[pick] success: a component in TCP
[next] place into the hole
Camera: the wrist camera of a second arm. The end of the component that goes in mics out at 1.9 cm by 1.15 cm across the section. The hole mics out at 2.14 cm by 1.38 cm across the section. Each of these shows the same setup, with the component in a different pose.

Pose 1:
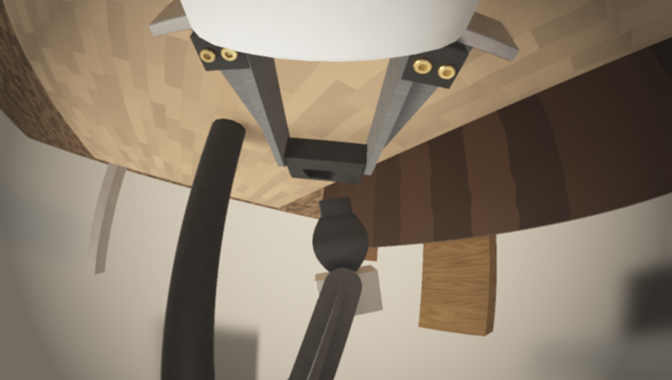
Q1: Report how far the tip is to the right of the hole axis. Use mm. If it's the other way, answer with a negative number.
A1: 10.3
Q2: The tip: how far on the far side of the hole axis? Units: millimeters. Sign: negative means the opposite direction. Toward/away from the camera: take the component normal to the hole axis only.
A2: 0.3
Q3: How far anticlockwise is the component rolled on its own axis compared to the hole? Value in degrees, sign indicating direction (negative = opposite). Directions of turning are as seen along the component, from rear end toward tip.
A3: -1

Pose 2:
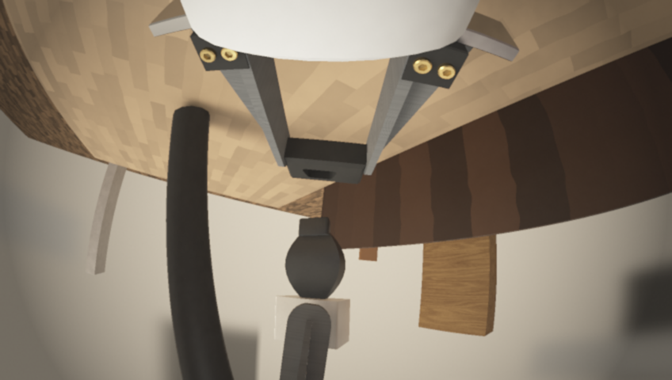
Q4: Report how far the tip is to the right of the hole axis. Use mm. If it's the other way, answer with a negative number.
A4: 1.5
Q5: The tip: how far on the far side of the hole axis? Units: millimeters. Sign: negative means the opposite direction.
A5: -0.9
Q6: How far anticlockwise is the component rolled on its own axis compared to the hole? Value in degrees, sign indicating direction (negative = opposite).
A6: 22

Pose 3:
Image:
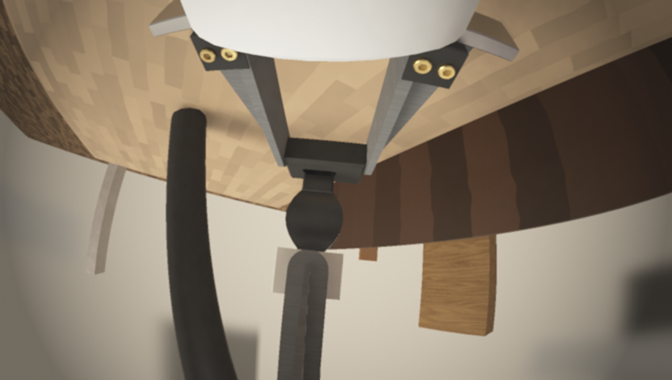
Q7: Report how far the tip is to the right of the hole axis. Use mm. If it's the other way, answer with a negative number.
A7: 0.0
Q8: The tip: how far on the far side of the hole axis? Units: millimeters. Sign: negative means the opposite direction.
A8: 0.0
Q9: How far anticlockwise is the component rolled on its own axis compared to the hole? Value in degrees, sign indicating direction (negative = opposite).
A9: 0

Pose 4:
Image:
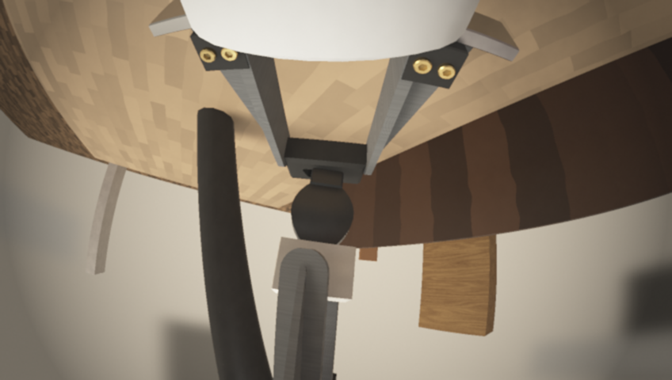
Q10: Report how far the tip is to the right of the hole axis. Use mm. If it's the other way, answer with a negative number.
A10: 4.9
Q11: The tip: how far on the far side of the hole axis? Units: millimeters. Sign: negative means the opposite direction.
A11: -7.2
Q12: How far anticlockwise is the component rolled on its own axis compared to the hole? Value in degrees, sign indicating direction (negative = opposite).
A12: -4

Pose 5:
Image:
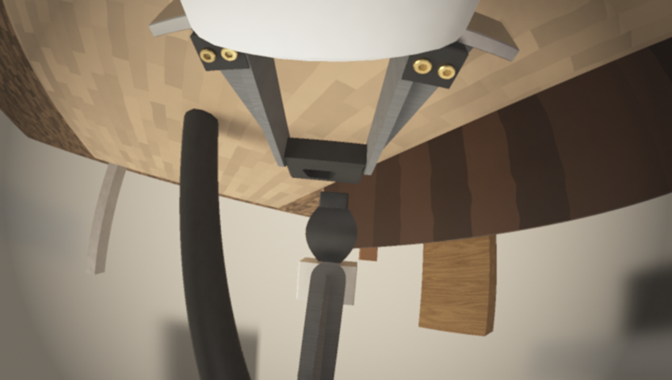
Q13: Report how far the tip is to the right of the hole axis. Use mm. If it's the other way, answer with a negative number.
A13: 11.3
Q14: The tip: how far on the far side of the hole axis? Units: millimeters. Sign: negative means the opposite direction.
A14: 11.4
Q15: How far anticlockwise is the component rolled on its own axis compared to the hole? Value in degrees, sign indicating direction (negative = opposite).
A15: 6

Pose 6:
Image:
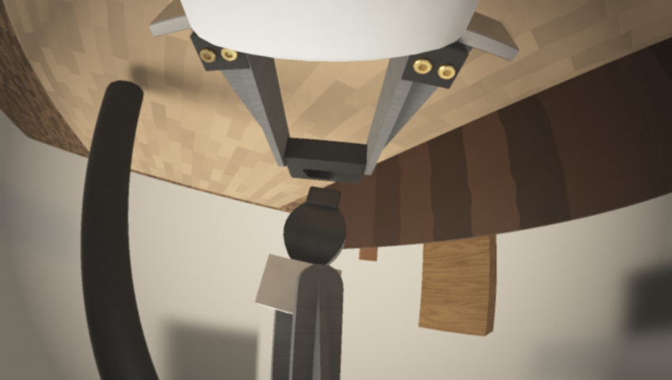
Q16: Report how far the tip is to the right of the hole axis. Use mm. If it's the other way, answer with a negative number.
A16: 5.1
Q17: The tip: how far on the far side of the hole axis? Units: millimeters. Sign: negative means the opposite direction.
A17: -4.6
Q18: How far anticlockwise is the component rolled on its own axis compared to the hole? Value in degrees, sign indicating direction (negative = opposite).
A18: 3

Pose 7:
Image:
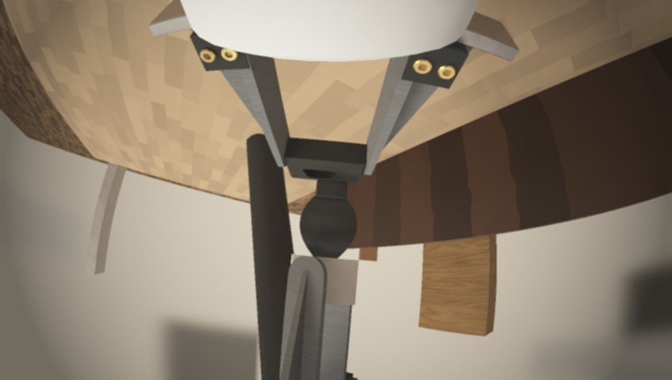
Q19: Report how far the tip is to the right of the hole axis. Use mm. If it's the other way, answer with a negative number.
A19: 8.5
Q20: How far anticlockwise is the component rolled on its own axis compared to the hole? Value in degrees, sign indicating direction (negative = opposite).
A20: -1

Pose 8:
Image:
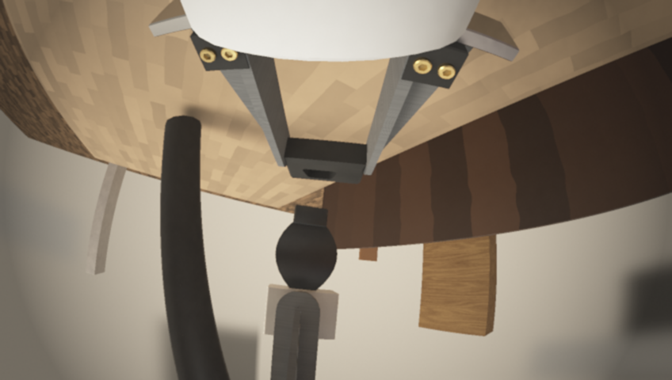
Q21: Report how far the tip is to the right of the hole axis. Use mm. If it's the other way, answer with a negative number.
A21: -2.8
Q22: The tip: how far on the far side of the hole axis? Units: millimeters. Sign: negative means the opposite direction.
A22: -6.4
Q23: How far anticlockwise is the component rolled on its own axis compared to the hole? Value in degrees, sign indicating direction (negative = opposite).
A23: -10
